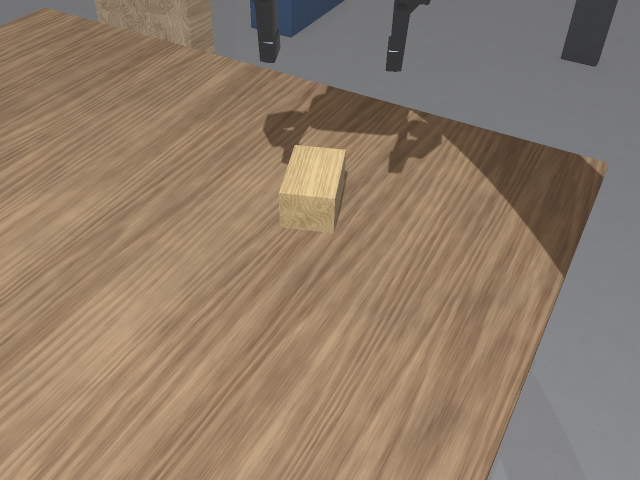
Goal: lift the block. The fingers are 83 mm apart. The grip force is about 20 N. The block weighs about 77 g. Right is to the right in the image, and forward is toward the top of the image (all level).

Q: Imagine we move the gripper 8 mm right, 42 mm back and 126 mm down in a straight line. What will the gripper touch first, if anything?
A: The block
